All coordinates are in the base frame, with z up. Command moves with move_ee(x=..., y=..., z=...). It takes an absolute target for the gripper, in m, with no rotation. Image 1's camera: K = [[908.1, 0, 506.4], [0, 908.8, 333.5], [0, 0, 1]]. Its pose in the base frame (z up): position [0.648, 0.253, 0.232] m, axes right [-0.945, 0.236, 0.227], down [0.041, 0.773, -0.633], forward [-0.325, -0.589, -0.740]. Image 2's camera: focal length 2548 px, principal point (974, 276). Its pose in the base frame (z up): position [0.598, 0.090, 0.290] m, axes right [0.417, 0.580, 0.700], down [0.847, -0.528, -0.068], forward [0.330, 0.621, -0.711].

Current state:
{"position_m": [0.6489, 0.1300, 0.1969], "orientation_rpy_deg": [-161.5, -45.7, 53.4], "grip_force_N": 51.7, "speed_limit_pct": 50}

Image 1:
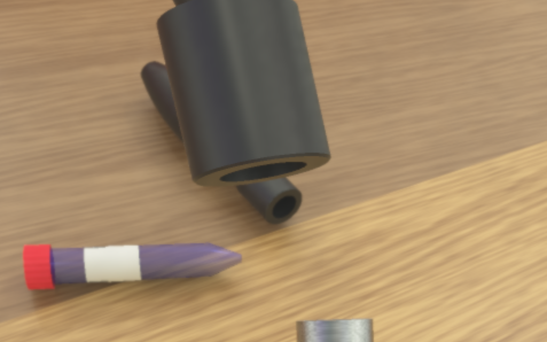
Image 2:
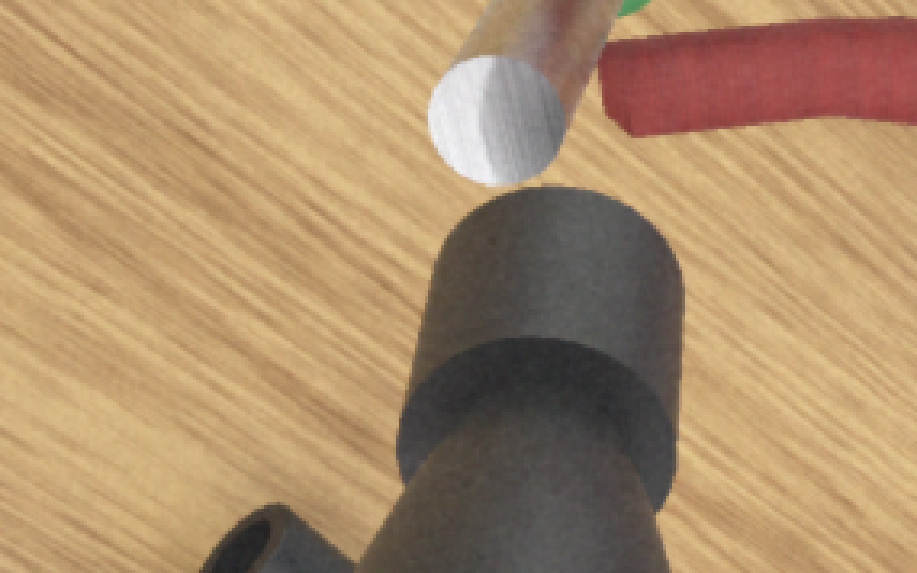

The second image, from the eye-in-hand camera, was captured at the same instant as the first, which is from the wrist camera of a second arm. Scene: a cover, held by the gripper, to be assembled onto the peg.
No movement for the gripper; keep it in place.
move_ee(x=0.6489, y=0.1300, z=0.1969)
